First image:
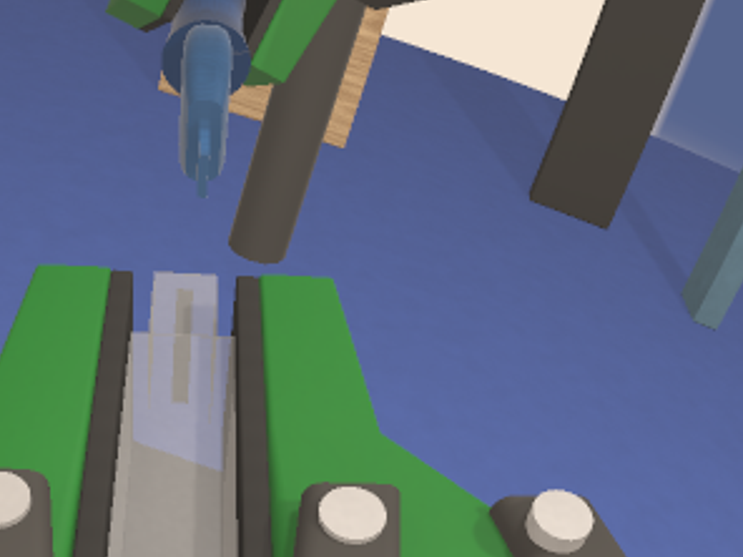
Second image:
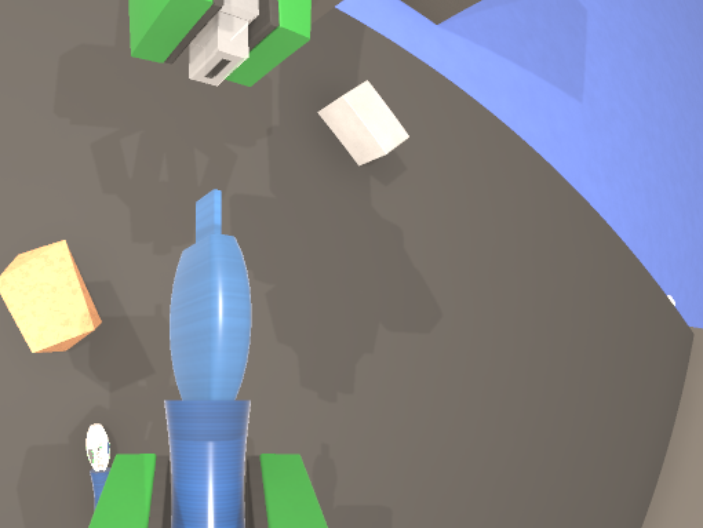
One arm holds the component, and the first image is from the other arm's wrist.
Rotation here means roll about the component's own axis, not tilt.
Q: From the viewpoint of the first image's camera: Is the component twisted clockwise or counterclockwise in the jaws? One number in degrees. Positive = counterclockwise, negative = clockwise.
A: 27

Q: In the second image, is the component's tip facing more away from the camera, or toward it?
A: away

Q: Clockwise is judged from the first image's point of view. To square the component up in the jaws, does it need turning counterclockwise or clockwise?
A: clockwise
